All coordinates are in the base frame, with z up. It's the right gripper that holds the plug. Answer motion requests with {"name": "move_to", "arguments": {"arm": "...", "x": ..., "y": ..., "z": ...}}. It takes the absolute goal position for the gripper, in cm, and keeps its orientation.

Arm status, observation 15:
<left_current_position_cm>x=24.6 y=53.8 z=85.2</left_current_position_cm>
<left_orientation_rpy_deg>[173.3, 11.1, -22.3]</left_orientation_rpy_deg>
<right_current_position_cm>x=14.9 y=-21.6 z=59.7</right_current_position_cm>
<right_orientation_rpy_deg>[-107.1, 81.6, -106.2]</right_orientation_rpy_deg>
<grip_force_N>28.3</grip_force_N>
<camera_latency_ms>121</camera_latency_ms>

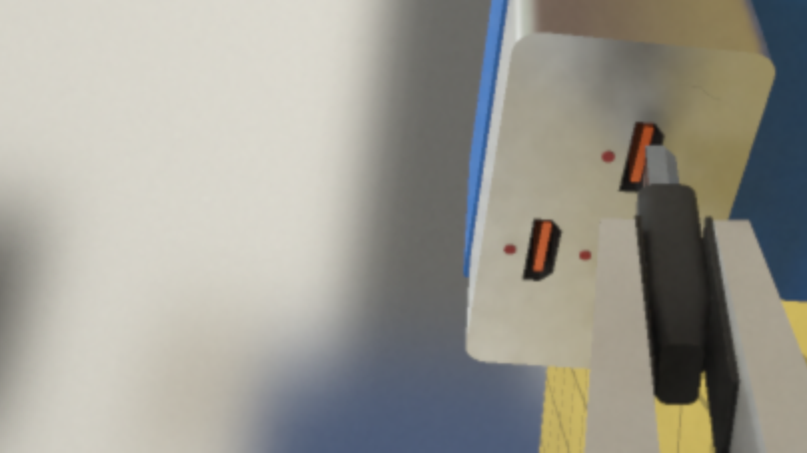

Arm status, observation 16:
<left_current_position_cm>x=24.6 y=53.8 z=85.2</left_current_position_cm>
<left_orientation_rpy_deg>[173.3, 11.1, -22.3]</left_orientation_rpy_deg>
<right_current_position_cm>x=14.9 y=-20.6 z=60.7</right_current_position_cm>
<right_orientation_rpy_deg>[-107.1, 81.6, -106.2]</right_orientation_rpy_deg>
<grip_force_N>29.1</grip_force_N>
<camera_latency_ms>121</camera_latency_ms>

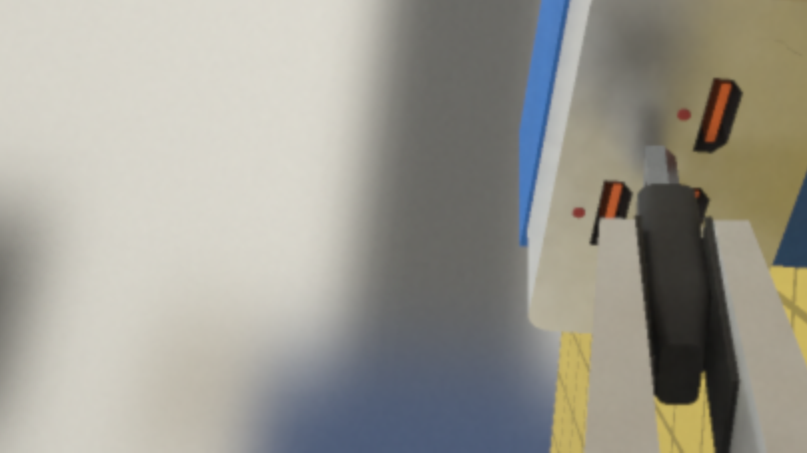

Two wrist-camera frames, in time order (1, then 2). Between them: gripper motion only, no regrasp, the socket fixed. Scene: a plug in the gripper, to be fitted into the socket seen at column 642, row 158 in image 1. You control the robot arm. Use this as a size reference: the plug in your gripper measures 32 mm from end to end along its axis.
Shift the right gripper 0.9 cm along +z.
{"name": "move_to", "arguments": {"arm": "right", "x": 14.9, "y": -20.6, "z": 61.6}}
